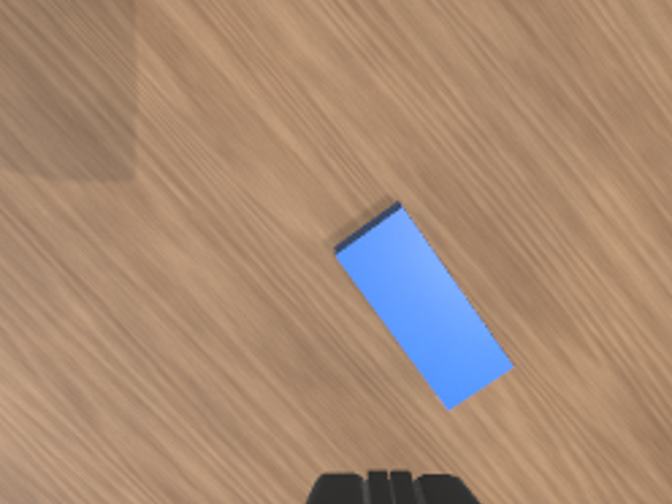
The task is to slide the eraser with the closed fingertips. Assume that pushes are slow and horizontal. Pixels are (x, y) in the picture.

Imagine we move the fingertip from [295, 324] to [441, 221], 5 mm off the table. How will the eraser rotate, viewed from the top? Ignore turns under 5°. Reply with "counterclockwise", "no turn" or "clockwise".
clockwise
